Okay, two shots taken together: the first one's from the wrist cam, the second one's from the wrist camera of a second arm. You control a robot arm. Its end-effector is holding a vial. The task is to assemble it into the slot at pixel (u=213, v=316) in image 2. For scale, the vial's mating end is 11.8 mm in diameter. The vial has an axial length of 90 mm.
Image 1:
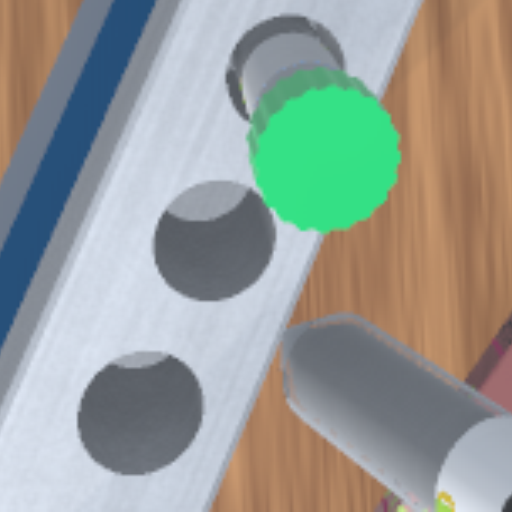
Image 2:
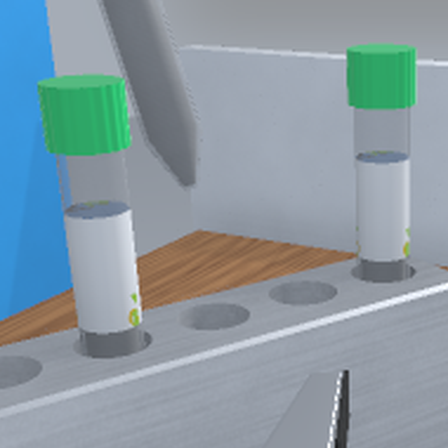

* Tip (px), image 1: [292, 338]
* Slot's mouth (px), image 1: [215, 240]
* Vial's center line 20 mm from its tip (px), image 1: [373, 396]
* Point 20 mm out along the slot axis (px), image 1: [223, 286]
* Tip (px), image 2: [191, 189]
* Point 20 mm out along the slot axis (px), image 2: [206, 222]
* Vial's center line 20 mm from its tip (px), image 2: [159, 91]
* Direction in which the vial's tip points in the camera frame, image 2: [0.28, 0.94, 0.21]
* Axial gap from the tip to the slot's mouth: 24.6 mm
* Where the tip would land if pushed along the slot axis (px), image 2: [200, 302]
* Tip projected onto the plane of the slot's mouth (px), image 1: [275, 277]
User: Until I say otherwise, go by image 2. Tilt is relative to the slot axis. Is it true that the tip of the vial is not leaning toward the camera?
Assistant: No
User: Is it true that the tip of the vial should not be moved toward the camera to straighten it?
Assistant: Yes
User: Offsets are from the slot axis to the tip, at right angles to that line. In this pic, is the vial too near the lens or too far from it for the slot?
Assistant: Too far
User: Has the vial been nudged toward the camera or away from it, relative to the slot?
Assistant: Away from it
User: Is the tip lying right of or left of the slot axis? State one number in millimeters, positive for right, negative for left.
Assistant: -2.4
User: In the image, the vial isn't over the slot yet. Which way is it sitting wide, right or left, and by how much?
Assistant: Left, 2.4 mm
